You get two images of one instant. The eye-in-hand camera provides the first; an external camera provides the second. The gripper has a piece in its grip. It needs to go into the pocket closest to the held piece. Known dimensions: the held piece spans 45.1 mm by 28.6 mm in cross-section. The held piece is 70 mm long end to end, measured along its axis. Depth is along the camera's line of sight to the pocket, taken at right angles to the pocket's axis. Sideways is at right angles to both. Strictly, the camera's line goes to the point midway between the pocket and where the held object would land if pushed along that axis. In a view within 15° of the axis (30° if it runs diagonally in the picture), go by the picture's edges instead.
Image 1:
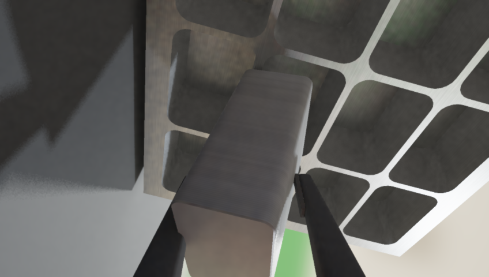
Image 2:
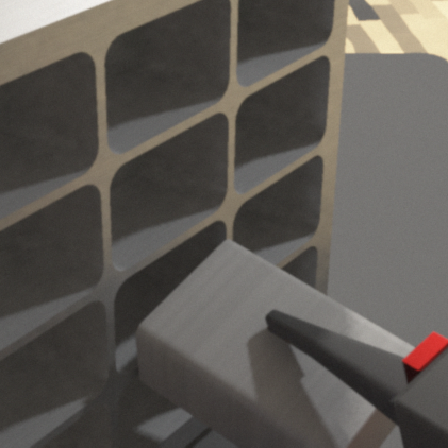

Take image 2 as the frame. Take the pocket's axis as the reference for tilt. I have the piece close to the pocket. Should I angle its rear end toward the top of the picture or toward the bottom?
Top

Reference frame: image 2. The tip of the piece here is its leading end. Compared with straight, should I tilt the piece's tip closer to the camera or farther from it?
Farther from the camera.

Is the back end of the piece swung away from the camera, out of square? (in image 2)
Yes

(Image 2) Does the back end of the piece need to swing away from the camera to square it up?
No

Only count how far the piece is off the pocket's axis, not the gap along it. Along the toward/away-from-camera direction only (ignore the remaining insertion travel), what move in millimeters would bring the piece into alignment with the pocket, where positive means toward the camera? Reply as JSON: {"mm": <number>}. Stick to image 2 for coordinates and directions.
{"mm": 6.0}

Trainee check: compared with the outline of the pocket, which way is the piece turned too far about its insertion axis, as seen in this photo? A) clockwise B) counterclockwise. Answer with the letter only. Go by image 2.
B

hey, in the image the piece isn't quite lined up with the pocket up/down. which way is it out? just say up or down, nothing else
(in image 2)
down
